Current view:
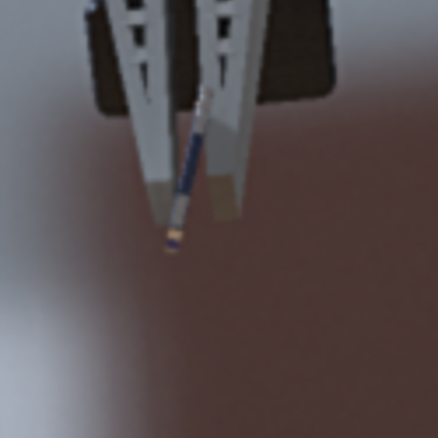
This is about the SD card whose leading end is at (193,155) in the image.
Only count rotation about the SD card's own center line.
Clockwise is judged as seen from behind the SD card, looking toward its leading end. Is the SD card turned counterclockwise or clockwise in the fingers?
Counterclockwise

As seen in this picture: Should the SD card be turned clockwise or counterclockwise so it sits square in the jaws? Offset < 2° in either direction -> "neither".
Counterclockwise
